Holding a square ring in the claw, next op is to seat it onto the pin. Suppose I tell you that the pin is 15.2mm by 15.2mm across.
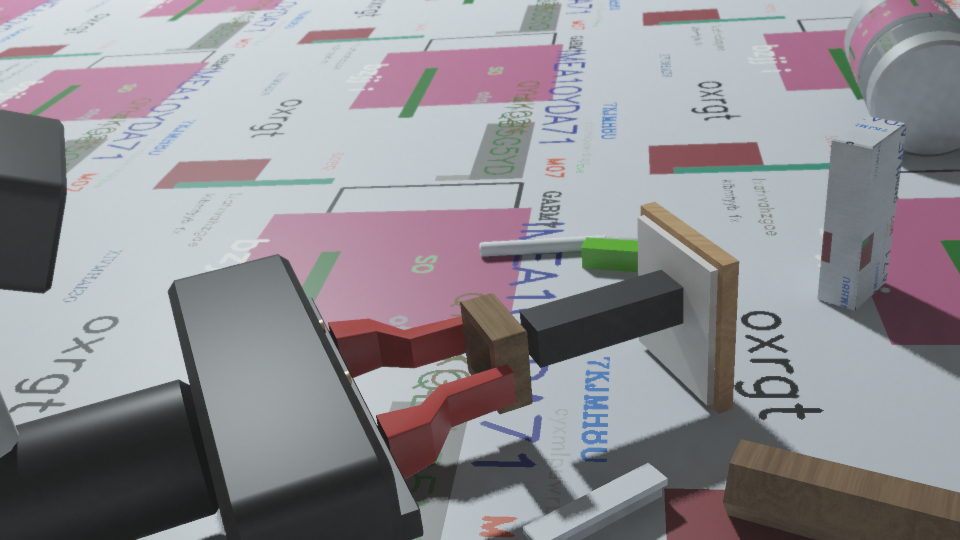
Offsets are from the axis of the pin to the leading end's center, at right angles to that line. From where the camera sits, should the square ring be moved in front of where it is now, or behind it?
in front

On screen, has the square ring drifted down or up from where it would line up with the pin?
Down
